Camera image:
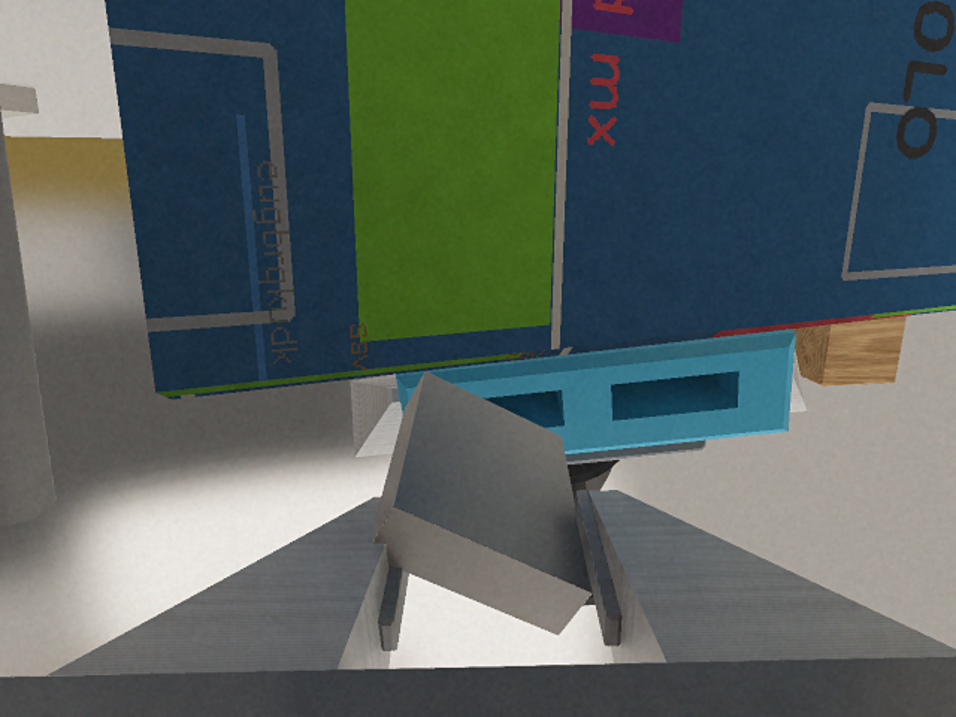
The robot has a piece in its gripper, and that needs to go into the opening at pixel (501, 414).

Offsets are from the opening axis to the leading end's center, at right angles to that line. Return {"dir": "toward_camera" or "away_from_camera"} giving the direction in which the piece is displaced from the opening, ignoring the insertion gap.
{"dir": "toward_camera"}
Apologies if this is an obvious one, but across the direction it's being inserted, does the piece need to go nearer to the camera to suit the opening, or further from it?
further
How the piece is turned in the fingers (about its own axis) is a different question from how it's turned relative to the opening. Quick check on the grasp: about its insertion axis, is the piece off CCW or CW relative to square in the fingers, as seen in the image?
CW
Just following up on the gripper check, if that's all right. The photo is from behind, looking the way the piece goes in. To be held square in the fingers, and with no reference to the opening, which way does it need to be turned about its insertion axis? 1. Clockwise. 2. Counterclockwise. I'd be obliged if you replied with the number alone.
2
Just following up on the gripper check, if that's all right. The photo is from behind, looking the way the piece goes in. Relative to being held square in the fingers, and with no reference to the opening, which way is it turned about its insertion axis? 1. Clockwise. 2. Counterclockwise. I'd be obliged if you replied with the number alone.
1
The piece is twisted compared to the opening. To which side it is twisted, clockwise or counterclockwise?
Clockwise
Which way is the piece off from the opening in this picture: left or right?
left
